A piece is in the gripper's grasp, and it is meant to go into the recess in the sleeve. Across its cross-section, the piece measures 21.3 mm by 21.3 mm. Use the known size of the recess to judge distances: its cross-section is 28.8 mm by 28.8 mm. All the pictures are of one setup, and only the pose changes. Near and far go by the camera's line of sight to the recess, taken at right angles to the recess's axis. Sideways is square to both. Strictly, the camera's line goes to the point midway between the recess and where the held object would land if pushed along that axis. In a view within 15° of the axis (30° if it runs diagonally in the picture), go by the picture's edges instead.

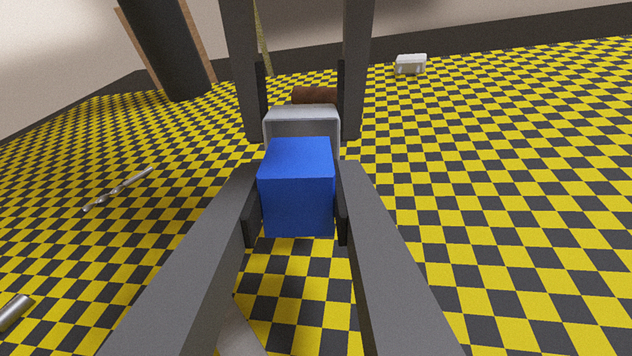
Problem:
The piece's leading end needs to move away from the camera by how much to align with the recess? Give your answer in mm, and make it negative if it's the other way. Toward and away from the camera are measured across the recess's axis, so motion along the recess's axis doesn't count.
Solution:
0.0
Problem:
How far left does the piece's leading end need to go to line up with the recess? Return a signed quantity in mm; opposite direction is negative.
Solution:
0.0
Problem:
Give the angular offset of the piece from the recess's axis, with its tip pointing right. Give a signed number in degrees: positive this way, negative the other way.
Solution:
0
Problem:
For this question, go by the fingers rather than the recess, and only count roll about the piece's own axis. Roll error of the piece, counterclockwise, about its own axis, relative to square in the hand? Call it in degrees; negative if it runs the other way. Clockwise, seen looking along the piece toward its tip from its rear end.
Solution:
0
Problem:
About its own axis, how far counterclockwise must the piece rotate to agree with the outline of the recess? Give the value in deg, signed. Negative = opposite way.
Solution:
0
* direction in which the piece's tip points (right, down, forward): [-0.01, -0.46, 0.89]

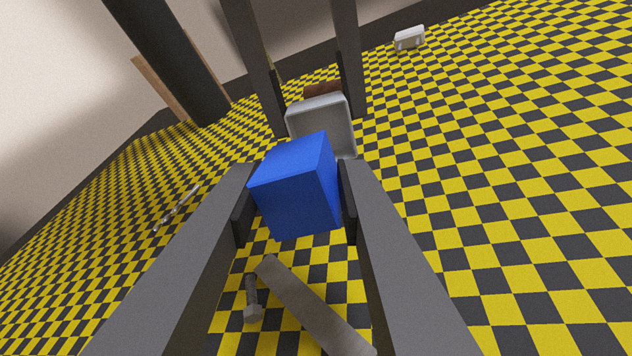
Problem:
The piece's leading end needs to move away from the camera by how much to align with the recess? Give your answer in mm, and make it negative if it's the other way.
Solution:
0.7
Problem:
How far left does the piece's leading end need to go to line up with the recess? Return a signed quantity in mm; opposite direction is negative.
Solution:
-6.6
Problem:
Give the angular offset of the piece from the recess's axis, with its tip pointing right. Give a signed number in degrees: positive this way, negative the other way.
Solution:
6
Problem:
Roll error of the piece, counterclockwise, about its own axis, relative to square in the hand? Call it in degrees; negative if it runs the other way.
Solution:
18
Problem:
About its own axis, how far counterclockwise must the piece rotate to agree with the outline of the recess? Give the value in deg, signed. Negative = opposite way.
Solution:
-5
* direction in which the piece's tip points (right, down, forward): [0.10, -0.46, 0.88]

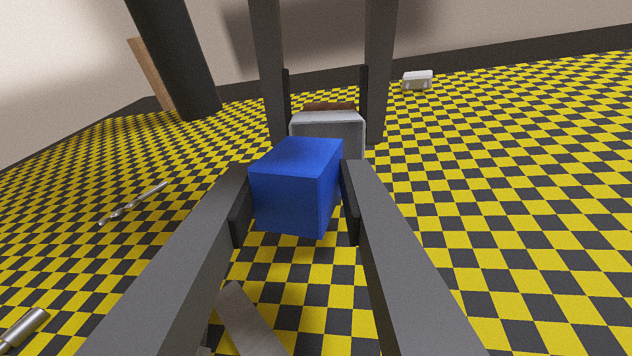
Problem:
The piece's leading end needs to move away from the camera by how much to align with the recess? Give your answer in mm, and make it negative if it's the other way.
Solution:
1.0
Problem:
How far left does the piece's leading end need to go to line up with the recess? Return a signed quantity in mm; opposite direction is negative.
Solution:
-5.1
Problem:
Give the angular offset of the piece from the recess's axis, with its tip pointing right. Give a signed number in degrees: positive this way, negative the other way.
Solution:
17
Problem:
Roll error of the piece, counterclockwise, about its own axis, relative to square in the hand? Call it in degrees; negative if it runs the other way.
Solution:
0
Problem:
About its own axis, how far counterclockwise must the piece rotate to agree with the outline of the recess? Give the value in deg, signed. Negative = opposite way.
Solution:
1
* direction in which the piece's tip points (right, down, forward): [0.28, -0.43, 0.86]

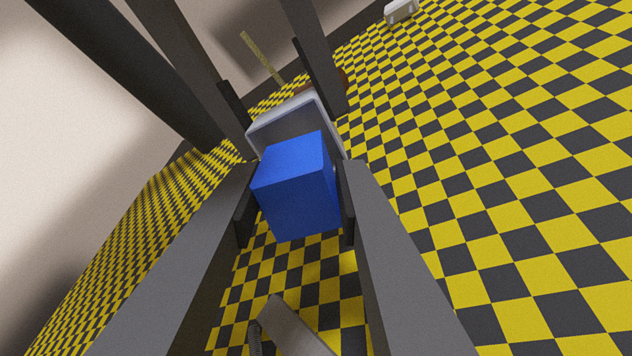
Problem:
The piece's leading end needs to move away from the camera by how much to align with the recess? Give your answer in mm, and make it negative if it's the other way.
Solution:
-4.0
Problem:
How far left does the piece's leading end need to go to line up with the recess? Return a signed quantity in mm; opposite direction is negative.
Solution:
2.2
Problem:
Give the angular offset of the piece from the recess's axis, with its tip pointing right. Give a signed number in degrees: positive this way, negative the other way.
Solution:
0
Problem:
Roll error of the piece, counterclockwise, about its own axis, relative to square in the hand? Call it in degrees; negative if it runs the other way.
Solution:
16
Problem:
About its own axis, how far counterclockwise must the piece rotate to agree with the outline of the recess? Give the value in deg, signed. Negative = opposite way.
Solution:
9
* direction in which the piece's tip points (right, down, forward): [-0.01, -0.46, 0.89]

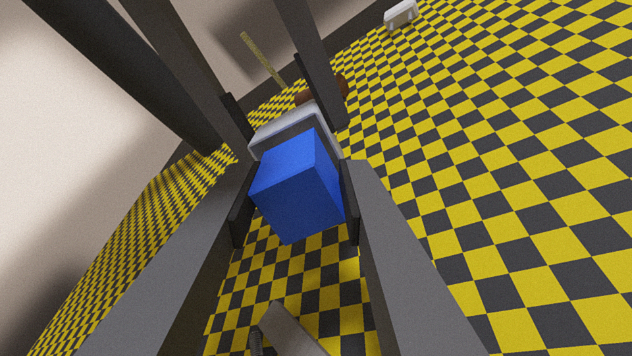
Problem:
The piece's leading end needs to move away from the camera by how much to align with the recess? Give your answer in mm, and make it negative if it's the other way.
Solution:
1.0
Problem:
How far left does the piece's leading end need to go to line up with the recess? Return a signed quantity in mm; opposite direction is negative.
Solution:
1.0
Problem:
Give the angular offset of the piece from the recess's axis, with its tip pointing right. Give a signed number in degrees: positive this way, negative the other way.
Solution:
0
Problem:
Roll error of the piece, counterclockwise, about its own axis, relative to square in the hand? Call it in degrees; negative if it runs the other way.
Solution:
26
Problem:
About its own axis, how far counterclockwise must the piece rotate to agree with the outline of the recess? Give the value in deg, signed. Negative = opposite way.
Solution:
0
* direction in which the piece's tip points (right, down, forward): [-0.02, -0.46, 0.89]

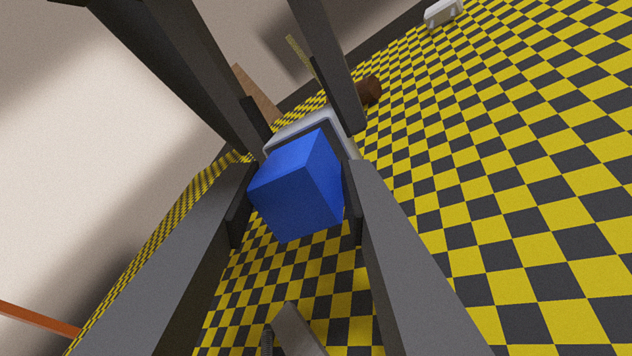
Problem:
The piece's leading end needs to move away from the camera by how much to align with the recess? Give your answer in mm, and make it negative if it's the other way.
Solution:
1.5
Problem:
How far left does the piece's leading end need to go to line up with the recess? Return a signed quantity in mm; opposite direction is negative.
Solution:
-1.7
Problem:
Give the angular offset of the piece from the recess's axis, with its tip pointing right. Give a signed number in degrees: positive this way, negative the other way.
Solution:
0
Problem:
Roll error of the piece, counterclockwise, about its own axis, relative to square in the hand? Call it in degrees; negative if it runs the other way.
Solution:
27
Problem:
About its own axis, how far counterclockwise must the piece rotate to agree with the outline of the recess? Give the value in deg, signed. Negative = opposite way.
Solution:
0
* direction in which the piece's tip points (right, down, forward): [0.13, -0.46, 0.88]

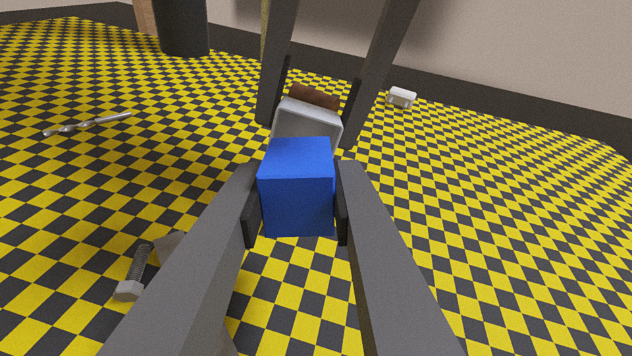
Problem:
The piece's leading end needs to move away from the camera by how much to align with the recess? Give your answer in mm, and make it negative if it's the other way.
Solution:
2.1
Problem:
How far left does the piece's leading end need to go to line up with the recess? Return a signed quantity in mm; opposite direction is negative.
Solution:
0.6
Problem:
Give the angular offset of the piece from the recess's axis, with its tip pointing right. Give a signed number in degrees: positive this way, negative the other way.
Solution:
0
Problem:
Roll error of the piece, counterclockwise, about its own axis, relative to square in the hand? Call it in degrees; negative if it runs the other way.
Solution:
0
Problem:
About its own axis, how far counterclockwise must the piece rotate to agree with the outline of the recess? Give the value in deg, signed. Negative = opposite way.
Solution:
-19
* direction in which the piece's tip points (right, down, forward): [-0.01, -0.46, 0.89]

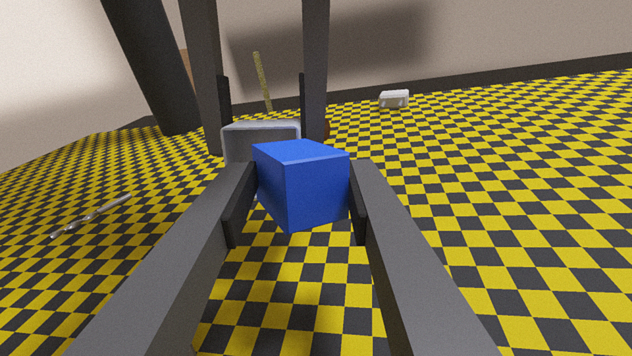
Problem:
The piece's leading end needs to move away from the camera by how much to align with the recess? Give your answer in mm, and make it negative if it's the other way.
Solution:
4.1
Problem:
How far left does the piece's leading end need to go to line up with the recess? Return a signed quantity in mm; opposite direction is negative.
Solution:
7.0
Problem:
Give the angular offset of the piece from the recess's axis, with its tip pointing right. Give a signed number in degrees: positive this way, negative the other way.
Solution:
-22
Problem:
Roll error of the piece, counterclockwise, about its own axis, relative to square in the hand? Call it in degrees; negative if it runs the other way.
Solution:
0
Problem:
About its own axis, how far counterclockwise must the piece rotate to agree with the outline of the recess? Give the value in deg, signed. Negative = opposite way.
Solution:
0
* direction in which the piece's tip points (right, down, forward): [-0.46, -0.26, 0.85]
